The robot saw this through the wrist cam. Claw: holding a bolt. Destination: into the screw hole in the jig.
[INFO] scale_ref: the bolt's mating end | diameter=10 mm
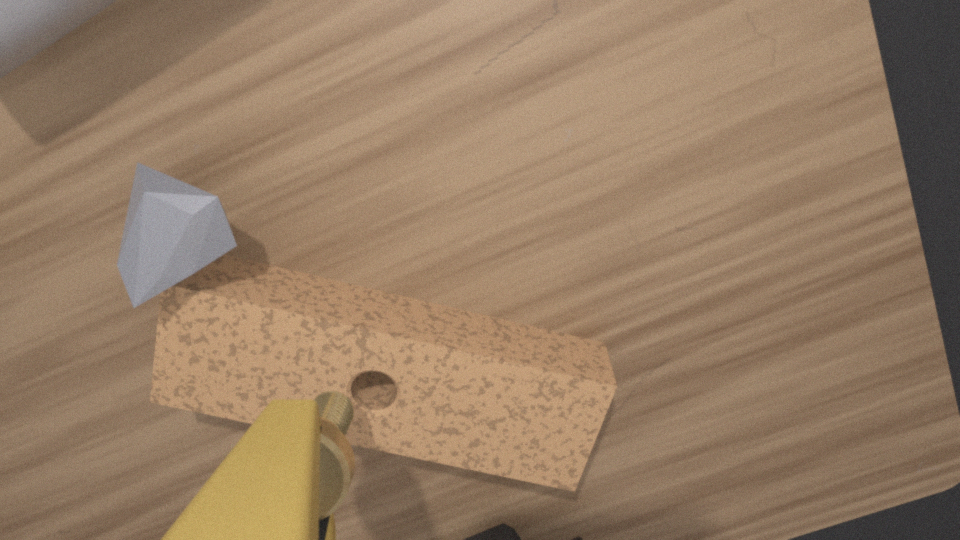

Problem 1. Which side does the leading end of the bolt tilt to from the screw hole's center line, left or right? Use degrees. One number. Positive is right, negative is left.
4
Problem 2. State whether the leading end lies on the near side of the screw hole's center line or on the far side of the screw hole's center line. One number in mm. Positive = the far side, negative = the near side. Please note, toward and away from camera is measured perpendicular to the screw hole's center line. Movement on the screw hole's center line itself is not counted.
-0.2
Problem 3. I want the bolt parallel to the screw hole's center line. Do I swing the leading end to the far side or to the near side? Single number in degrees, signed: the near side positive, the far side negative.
13
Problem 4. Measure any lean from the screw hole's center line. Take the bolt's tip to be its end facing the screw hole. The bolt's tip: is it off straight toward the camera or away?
Away, by 13°.
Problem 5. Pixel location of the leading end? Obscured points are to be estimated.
[332, 410]
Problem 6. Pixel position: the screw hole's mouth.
[373, 393]
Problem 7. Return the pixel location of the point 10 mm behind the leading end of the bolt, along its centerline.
[323, 428]
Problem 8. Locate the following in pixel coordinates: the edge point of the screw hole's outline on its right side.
[396, 398]
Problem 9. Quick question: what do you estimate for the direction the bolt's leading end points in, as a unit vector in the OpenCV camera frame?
[0.01, -0.20, 0.98]
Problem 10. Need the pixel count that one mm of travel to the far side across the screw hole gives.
3.5
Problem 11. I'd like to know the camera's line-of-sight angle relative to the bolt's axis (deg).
24°
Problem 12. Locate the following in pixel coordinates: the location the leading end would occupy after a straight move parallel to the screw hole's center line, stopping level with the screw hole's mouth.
[340, 384]
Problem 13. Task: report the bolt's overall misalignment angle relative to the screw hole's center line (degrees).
14°
